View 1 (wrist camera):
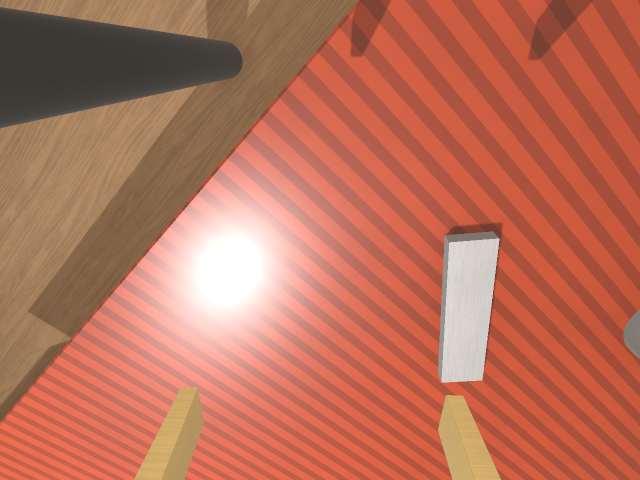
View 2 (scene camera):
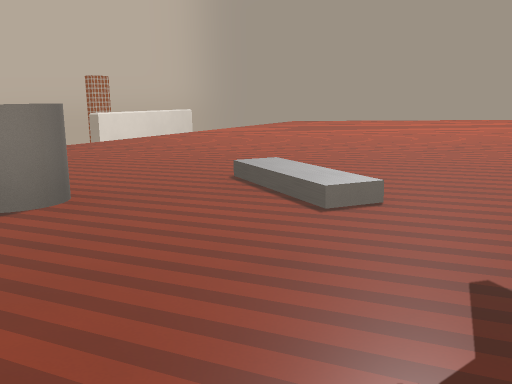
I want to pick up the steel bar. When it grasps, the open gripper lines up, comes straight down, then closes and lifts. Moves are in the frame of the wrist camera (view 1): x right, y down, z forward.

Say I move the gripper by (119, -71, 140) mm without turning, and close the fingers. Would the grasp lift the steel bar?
No.

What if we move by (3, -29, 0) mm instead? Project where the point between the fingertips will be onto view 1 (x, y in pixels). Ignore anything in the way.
(329, 326)

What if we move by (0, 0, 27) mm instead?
(320, 380)
